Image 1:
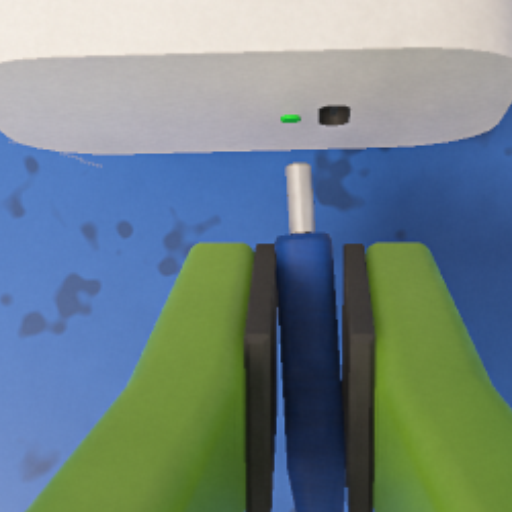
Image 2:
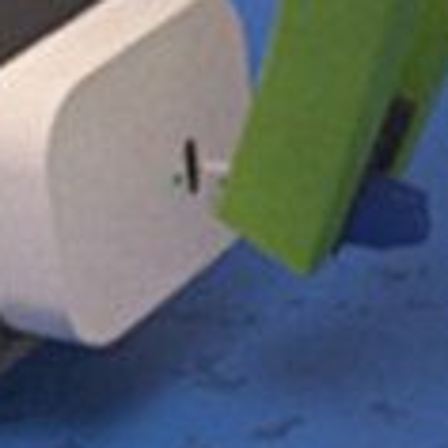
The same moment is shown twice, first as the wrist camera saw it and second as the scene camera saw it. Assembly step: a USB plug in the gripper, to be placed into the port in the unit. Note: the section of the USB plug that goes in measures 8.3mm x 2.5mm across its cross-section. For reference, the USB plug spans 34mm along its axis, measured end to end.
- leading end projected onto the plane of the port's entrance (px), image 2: [178, 181]
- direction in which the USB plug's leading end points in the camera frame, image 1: [-0.06, -0.96, 0.26]
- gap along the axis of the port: 5 mm
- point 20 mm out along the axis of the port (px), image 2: [310, 185]
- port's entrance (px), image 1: [334, 115]
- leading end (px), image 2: [209, 186]
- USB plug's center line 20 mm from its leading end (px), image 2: [332, 204]
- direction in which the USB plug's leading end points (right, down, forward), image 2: [-0.85, -0.13, 0.51]
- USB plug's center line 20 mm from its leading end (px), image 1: [311, 376]
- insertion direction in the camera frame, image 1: [-0.03, -0.97, 0.26]
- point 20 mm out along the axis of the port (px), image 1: [340, 318]
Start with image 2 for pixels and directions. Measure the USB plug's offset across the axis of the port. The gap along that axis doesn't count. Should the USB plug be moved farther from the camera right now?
Yes
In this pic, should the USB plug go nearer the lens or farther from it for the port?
Farther
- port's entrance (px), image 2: [191, 166]
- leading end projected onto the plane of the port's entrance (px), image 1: [297, 118]
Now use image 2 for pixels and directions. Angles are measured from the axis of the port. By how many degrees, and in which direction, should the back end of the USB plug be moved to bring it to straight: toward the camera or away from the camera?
1.8°, toward the camera
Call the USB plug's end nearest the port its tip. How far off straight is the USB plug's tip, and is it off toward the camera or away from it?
1.8°, toward the camera
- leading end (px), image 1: [298, 170]
